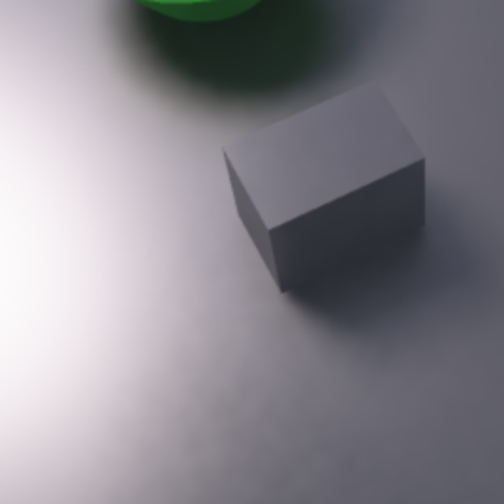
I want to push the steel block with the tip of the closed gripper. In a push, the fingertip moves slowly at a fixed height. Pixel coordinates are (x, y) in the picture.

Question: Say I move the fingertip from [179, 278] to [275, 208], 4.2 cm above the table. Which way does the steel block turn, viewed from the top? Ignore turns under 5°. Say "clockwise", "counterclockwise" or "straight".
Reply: straight
